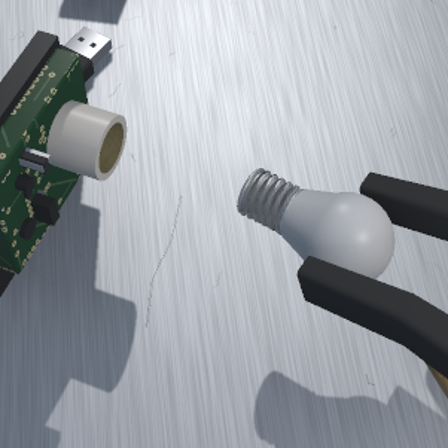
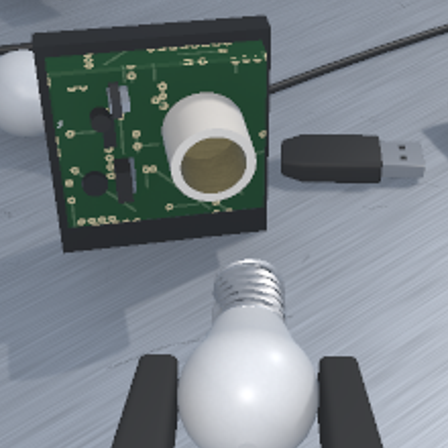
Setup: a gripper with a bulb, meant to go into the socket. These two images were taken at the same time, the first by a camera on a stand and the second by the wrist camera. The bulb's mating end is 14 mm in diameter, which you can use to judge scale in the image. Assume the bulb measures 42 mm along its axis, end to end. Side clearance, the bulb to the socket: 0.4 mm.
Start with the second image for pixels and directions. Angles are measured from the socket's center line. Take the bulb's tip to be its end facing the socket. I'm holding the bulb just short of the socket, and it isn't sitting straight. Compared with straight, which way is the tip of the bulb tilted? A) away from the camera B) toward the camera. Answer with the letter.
A

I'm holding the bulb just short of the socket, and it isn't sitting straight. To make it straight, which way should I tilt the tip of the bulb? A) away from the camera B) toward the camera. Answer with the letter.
B

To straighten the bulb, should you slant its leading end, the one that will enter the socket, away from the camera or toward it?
toward

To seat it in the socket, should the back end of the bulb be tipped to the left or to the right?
right
